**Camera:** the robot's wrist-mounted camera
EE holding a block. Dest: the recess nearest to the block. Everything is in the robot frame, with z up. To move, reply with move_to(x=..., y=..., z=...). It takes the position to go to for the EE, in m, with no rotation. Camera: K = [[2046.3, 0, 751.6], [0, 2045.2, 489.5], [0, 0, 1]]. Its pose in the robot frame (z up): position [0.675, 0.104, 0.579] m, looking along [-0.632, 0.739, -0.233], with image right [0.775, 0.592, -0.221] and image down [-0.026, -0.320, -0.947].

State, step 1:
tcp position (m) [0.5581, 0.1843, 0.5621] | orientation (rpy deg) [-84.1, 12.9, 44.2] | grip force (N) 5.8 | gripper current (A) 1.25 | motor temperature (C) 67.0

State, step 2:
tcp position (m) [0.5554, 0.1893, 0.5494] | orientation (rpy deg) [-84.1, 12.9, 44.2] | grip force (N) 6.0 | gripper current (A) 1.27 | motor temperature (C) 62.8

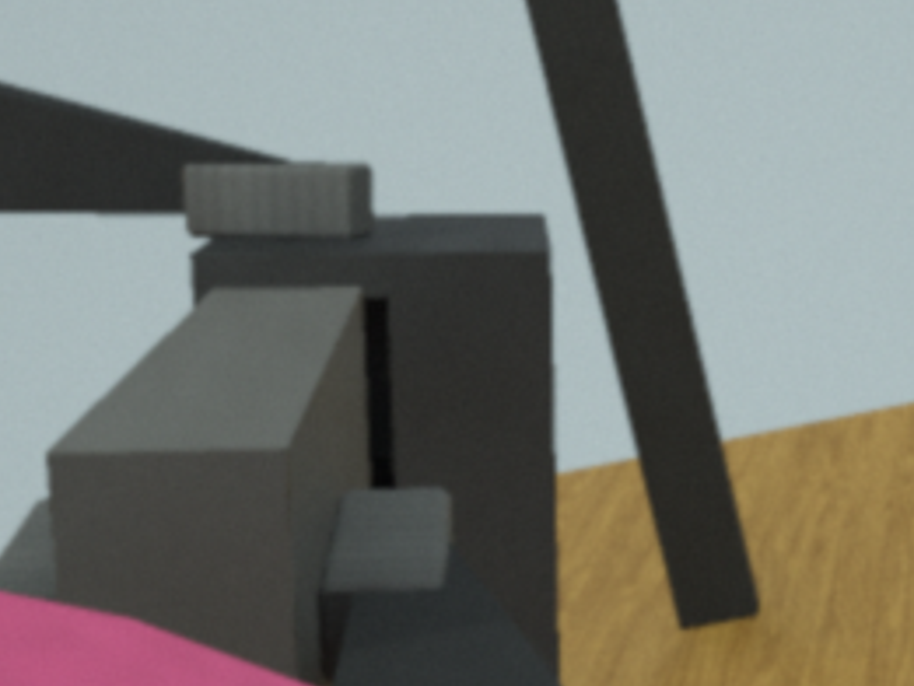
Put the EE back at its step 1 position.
move_to(x=0.5581, y=0.1843, z=0.5621)
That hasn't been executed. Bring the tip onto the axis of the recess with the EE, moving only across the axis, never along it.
move_to(x=0.5545, y=0.1885, z=0.5444)
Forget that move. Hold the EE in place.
move_to(x=0.5554, y=0.1893, z=0.5494)
